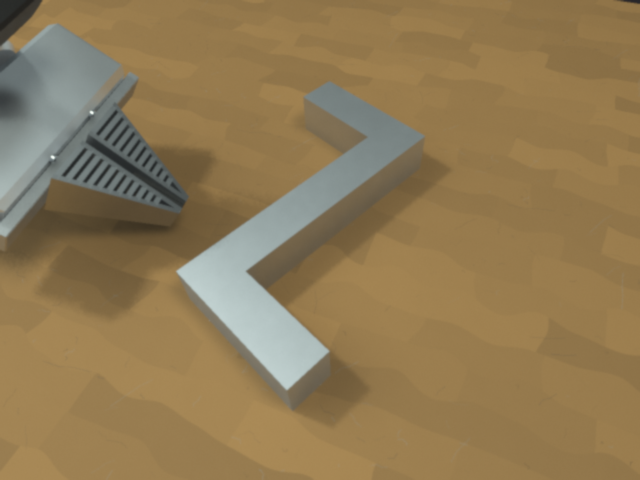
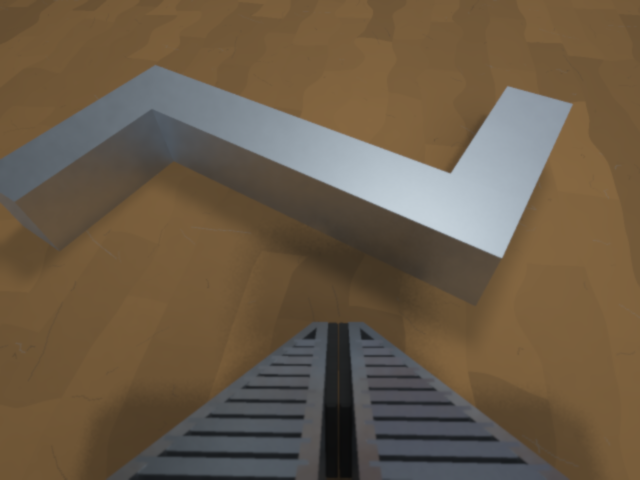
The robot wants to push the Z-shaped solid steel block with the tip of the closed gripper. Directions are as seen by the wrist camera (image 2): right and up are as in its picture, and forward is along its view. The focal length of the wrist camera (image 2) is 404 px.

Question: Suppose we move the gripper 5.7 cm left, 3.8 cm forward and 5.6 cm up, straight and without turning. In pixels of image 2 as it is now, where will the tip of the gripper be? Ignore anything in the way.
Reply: [168, 160]

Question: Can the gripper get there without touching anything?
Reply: Yes.

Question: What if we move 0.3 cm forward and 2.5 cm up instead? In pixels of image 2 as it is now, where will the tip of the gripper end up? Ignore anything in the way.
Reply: [337, 250]
